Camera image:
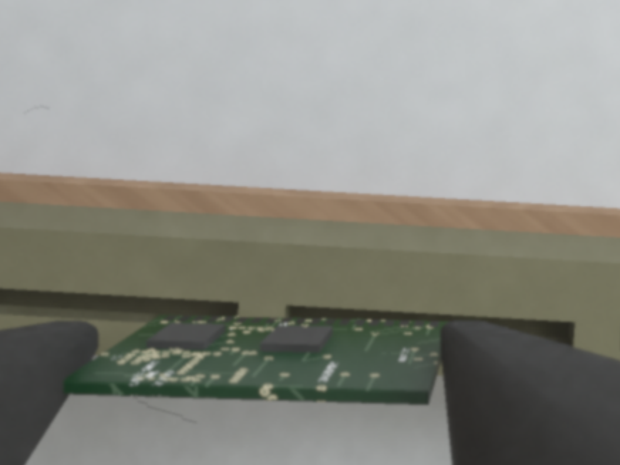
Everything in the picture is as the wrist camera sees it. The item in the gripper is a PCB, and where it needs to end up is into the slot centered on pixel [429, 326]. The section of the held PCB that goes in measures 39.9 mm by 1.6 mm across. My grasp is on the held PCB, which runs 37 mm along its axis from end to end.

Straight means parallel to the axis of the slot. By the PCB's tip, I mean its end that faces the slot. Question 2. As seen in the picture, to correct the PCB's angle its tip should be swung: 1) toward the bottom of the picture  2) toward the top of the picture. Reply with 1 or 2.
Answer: 2

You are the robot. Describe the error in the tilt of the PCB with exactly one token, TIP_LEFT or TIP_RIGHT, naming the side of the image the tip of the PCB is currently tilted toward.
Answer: TIP_RIGHT

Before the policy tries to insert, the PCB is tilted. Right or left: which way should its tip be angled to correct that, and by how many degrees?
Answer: Left, 5 degrees

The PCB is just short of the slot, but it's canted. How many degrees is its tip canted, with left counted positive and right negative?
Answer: -5°

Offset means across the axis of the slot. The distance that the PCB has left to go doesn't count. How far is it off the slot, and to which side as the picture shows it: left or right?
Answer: 17.3 mm to the left

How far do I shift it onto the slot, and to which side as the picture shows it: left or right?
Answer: 17.3 mm to the right

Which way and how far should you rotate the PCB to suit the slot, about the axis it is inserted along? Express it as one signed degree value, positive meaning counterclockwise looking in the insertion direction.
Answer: -3°

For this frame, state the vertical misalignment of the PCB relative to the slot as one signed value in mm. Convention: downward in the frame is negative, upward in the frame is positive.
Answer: +3.2 mm

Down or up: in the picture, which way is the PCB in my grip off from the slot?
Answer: up
